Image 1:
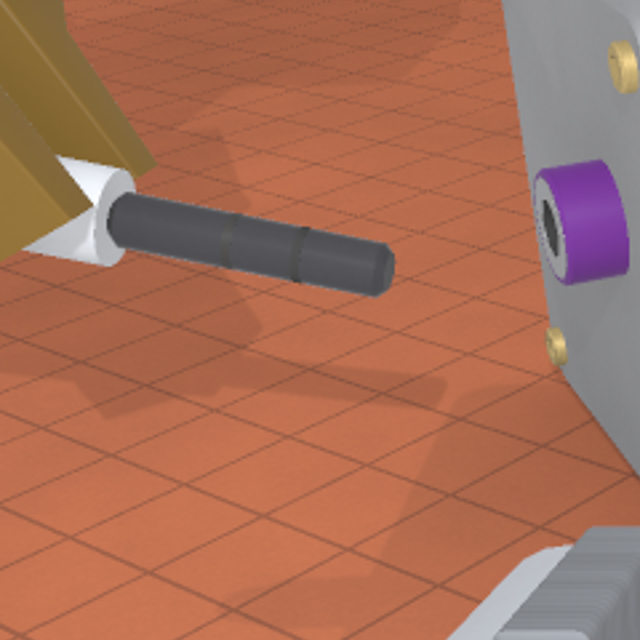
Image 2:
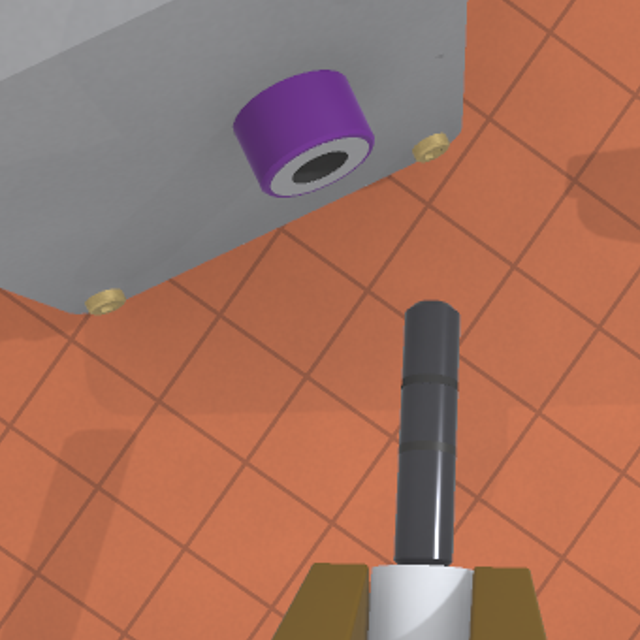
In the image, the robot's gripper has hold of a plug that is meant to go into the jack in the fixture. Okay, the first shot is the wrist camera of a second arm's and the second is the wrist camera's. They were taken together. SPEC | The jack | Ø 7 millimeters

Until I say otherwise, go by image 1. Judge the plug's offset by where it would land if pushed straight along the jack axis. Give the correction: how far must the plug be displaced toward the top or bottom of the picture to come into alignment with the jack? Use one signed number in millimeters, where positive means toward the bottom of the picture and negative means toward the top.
-1.7 mm
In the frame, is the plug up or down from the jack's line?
It's down from the line in the frame.
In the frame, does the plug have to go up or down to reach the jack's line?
It has to go up in the frame.
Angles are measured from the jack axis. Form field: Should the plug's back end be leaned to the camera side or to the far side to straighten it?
The back end should be leaned 21.6° to the camera side.
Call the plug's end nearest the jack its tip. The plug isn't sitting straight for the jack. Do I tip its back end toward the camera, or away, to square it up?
Toward
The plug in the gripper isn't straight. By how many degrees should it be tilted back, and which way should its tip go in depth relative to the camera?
21.6°, tip away from the camera
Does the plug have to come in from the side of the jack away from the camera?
No
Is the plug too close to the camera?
Yes.
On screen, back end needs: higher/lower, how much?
Lower, 21.9°
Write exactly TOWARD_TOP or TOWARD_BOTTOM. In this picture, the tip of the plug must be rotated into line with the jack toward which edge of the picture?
TOWARD_TOP
